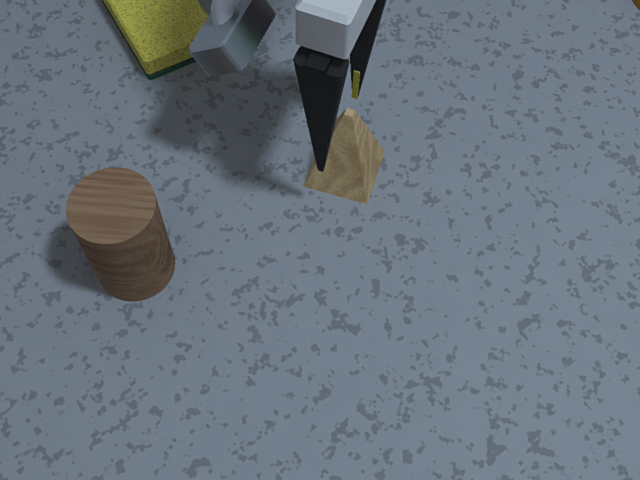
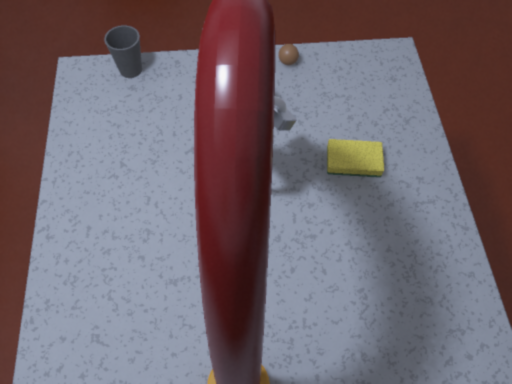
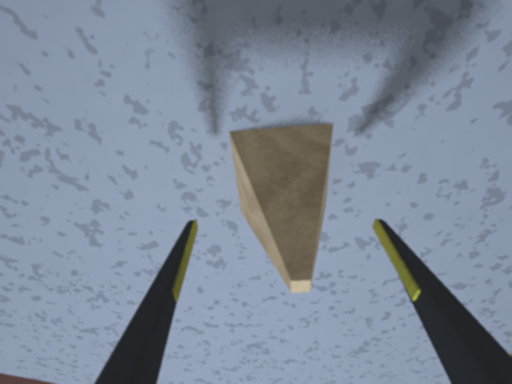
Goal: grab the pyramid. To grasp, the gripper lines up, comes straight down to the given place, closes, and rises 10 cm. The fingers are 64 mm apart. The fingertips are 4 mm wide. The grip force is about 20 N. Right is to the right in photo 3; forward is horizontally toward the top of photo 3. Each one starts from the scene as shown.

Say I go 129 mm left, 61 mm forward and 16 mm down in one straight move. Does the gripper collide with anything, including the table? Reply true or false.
false

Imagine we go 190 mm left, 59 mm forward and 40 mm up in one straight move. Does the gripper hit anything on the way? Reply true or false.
false

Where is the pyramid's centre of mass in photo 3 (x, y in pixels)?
(285, 193)

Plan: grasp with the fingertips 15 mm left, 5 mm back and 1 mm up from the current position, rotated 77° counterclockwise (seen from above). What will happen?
The fingers miss it, and close on air.

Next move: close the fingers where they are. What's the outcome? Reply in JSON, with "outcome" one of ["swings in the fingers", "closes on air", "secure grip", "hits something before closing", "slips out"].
{"outcome": "secure grip"}

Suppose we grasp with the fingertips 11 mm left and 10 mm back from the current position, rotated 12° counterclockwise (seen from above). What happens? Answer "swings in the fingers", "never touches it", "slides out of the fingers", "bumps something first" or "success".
success
